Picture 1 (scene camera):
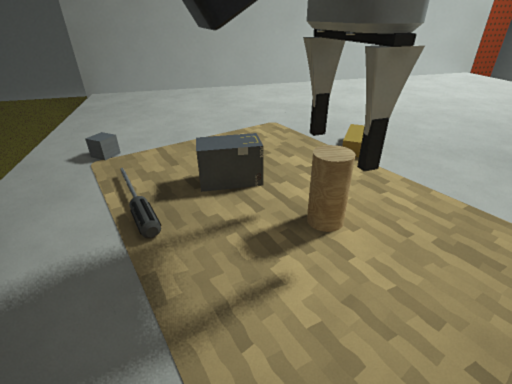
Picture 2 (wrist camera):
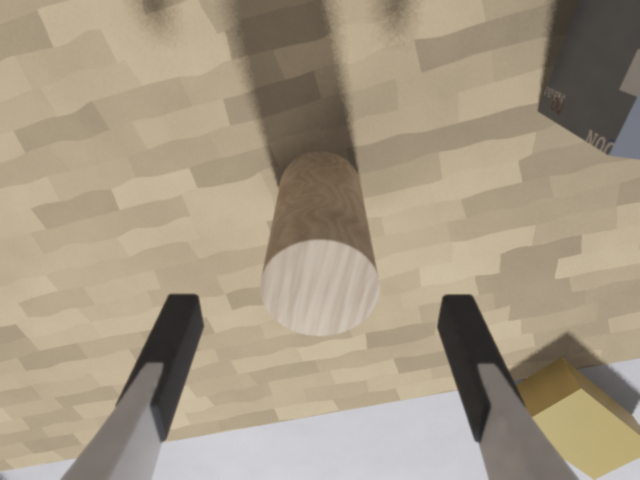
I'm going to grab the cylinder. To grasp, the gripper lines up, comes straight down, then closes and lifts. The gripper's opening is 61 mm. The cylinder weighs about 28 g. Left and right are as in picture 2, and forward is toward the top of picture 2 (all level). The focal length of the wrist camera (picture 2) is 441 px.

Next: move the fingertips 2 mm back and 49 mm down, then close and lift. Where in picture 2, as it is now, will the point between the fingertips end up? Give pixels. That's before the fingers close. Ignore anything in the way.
[321, 225]

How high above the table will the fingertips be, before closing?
16 mm

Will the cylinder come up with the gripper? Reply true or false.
true
